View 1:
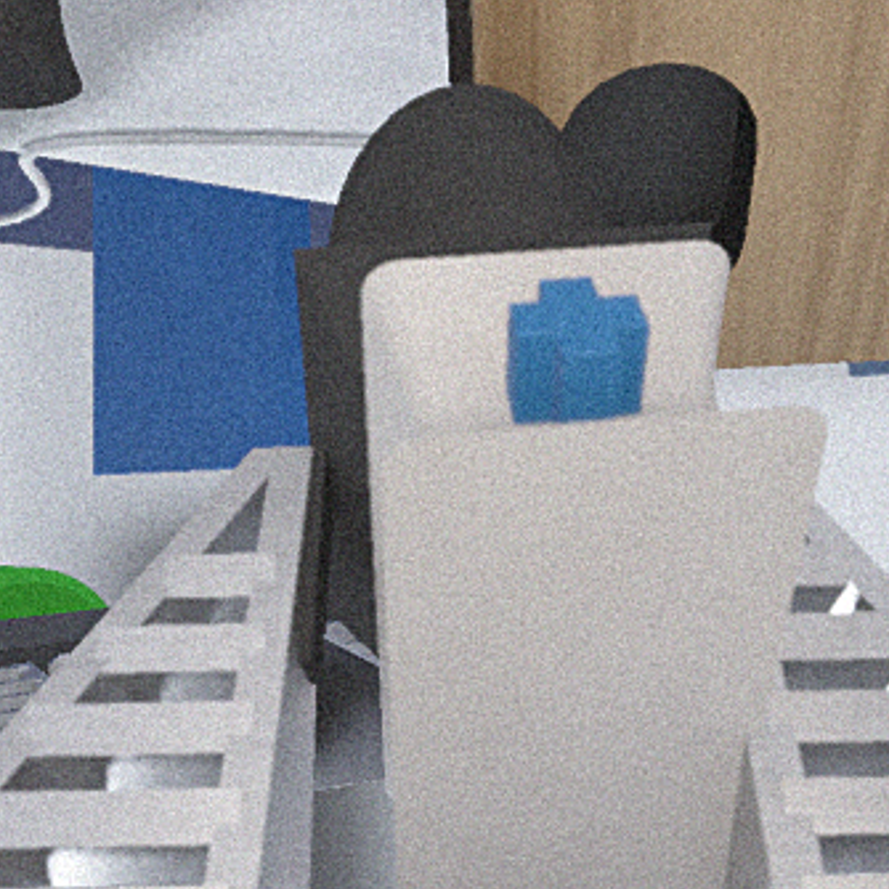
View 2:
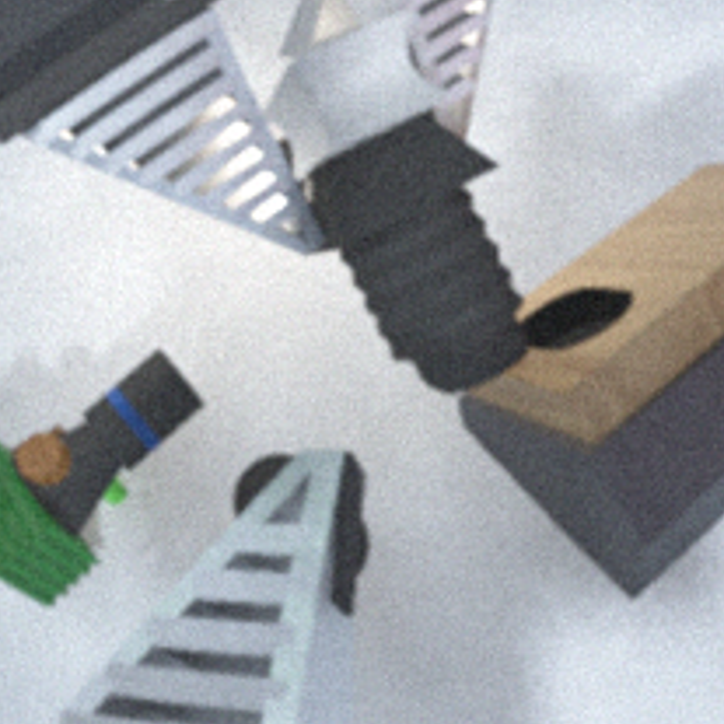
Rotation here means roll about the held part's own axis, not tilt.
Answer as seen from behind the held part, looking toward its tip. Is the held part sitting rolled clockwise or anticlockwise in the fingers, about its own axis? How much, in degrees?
2 degrees clockwise

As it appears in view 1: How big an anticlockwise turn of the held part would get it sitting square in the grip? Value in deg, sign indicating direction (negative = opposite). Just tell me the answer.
2

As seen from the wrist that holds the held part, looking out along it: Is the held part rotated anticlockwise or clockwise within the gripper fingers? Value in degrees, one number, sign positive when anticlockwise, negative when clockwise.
-2
